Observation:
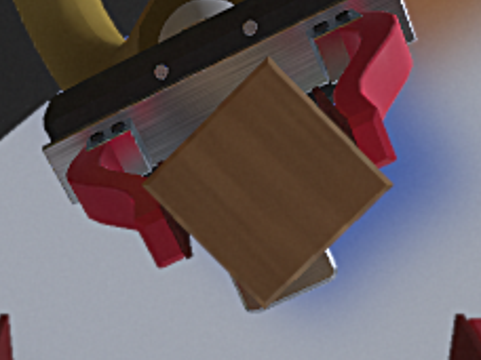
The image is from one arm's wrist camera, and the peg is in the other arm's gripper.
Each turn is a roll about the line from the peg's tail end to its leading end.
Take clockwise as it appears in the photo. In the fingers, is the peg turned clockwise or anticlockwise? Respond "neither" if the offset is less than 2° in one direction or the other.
Anticlockwise
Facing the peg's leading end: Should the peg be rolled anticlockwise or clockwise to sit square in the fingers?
Clockwise
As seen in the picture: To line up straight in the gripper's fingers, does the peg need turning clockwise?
Yes
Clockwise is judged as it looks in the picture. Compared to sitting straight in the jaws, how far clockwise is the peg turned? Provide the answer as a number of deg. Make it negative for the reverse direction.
-20
